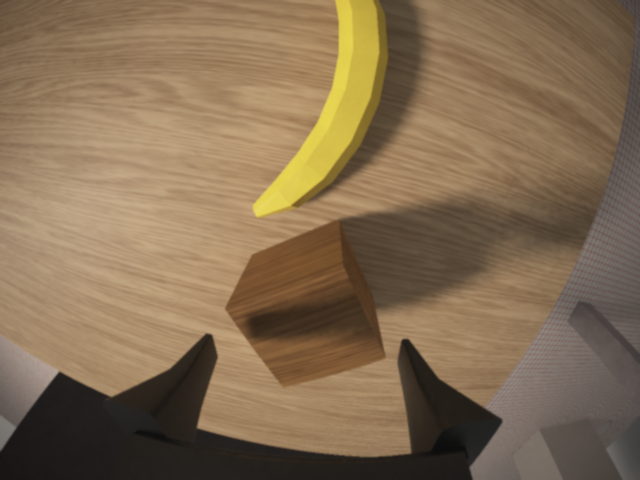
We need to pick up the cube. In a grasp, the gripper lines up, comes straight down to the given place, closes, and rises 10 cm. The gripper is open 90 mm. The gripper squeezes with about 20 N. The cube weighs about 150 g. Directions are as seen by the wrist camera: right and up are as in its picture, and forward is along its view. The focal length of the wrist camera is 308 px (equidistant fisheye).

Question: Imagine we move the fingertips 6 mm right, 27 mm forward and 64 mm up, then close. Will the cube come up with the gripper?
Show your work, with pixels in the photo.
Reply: Open fingertips: [237, 219] and [400, 220]
Their height above the table: 26 mm
Way in: clear.
The fingers overlap it by 37 mm from their tips.
They meet a corner or a slope.
That's too steep for friction to hold.
Answer: No.
